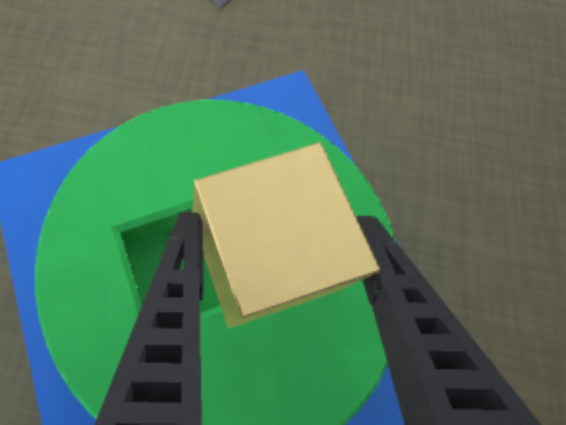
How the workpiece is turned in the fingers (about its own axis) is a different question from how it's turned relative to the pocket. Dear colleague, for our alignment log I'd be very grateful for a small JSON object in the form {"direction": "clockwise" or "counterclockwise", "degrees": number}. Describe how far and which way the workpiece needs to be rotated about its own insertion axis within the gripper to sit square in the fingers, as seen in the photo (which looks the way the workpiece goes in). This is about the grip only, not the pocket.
{"direction": "clockwise", "degrees": 19}

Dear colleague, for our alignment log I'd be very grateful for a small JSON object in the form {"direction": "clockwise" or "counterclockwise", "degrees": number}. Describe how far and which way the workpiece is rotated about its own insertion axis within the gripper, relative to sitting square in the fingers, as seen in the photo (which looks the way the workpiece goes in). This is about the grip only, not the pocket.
{"direction": "counterclockwise", "degrees": 19}

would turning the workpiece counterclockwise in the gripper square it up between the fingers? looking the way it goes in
no

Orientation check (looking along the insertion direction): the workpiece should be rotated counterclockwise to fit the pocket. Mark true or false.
True

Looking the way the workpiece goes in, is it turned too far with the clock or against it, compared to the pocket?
With it

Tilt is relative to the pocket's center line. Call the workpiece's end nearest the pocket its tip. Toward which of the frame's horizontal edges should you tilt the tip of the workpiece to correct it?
Toward the bottom edge

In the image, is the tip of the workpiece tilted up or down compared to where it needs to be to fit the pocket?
up

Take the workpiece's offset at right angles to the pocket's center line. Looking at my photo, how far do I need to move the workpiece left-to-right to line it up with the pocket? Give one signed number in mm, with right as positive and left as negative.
-21.3 mm

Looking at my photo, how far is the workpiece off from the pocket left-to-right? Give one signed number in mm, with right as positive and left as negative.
+21.3 mm

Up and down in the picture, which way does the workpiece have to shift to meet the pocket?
Up

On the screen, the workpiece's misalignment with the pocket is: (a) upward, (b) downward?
(b) downward

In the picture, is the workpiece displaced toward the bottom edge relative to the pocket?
Yes
